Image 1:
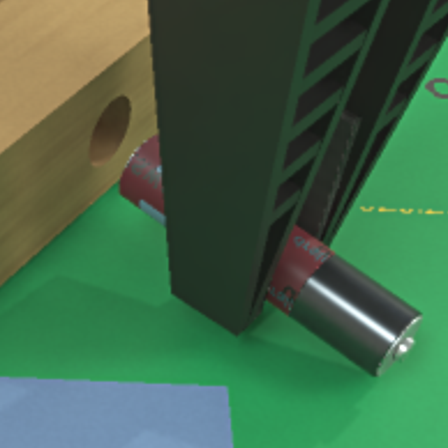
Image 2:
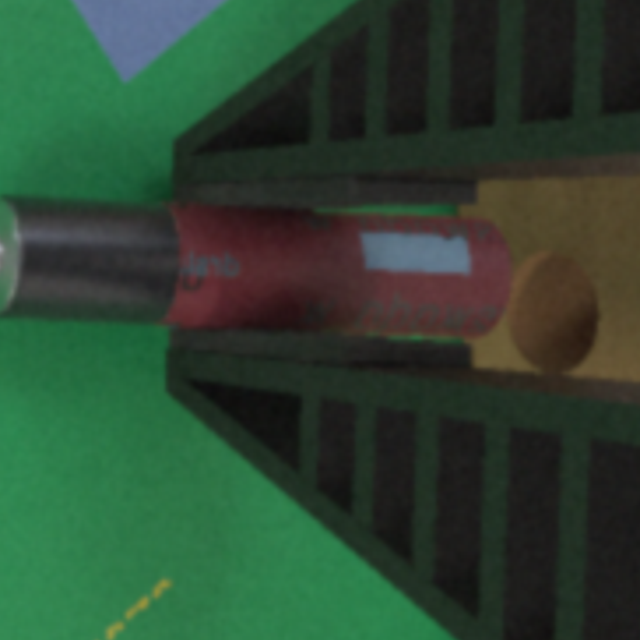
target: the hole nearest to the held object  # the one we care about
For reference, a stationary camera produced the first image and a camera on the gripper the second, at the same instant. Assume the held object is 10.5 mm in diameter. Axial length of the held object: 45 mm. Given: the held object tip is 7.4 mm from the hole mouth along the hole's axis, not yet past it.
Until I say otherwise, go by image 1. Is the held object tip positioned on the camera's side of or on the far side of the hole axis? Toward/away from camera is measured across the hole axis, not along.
camera's side

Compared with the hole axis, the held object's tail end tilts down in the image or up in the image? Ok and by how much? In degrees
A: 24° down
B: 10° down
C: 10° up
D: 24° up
B

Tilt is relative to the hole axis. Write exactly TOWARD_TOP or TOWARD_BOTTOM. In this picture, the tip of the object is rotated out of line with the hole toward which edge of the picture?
TOWARD_TOP

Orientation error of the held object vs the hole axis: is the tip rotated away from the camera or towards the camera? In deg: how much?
towards, 2°

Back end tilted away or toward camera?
away

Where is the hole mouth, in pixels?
[110, 131]

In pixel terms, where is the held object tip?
[140, 163]

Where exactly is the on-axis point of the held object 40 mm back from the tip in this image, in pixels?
[374, 329]

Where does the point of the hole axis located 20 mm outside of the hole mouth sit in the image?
[231, 185]

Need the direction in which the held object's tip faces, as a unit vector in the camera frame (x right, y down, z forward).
[-0.75, -0.58, 0.32]

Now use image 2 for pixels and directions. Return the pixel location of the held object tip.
[480, 278]

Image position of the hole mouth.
[551, 312]

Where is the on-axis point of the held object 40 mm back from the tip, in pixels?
[42, 258]

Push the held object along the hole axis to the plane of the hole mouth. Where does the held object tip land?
[548, 274]

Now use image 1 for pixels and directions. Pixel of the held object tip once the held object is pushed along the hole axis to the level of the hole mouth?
[97, 143]
